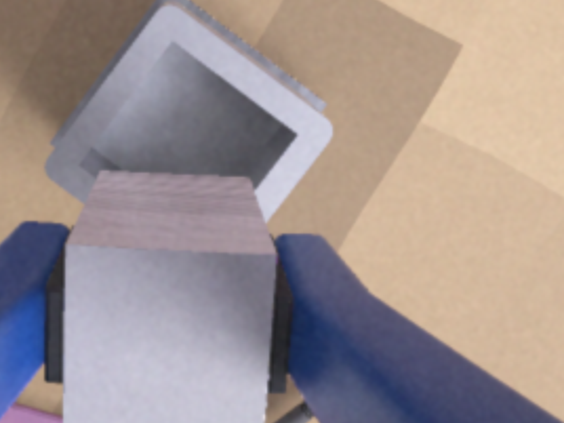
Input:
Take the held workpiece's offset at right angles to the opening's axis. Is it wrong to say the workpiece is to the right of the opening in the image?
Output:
Yes
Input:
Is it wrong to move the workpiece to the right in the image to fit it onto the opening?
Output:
No
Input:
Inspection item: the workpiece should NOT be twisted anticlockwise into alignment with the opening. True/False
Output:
True
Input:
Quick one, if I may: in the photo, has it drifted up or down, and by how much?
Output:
Down, 10 mm
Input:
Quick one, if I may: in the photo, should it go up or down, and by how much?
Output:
Up, 10 mm
